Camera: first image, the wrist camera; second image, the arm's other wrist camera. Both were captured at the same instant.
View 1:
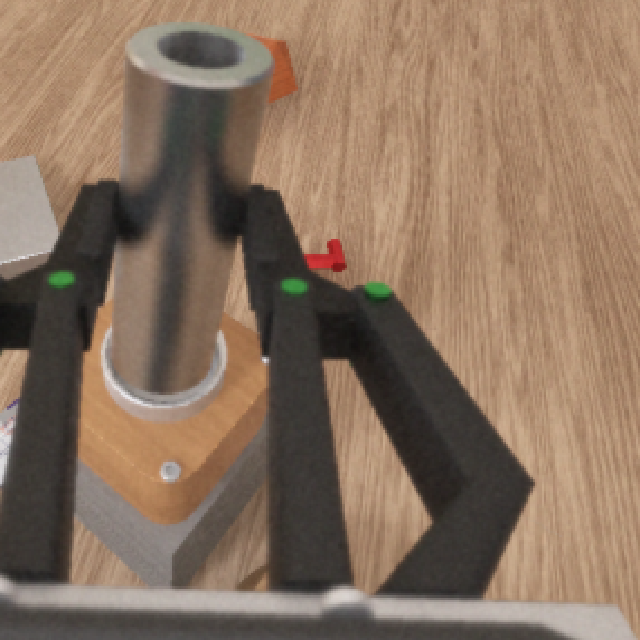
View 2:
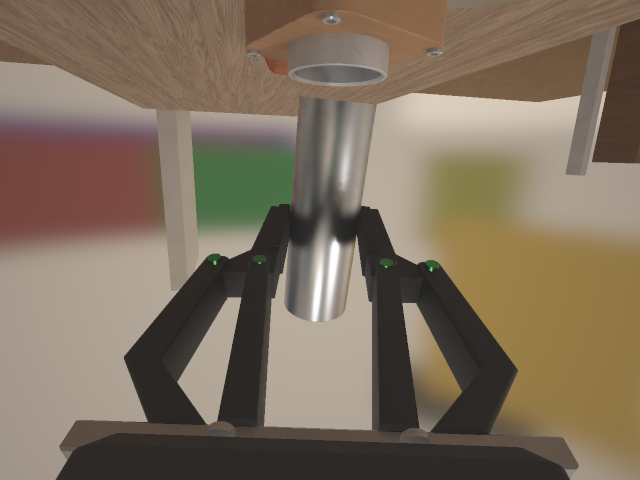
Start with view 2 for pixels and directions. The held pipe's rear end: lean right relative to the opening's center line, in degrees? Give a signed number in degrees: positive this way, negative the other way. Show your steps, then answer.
Tip at [337, 100]
50 mm back along its center line: [324, 220]
If it were straight, that would be at [333, 225]
The difference has a component of 9.4 px left
At about 2.29 px/mm, that's 9.4 / 2.29 = 4.1 mm
Its rear end leans asin(4.1 / 50) = 5° that way, so its tip points right
Answer: -5
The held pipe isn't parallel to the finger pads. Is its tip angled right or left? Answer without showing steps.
Right
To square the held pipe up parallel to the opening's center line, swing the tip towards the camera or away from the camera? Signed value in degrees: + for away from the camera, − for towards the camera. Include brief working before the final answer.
If it were straight, the held pipe would be seen about 82° from end-on
It's seen about 90° from end-on
Its rear end leans 90 - 82 = 8° away from the camera, so its tip points towards the camera
Answer: +8
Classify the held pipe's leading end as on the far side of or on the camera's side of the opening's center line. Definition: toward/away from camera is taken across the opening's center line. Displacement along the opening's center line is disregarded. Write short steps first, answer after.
View 2: tip at [337, 100], opening at [337, 77]
View 1: tip at [161, 352], opening at [164, 349]
Let g be the gap along the axis, d the offset away from view 2's camera, and s the offset to the right in view 2
s ≈ 0.6 mm
In view 2 it looks 8.2 mm out along the axis: 0.98 g + 0.2 d = 8.2
In view 1 it looks -0.8 mm out along the axis: 0.54 g + 0.84 d + 0.01 s = -0.8
Solving: g = 9.9 mm, d = -7.3 mm
Answer: Camera's side
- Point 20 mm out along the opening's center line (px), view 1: [164, 312]
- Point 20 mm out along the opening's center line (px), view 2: [335, 129]
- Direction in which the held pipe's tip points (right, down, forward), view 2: [0.10, -0.92, -0.38]
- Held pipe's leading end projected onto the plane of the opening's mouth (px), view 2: [338, 73]
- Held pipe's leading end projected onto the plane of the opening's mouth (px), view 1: [161, 369]
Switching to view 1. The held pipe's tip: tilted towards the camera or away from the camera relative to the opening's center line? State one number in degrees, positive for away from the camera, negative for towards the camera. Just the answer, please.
-8
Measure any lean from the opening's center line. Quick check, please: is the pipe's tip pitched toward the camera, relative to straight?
Yes
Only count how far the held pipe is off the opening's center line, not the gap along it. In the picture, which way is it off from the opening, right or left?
left
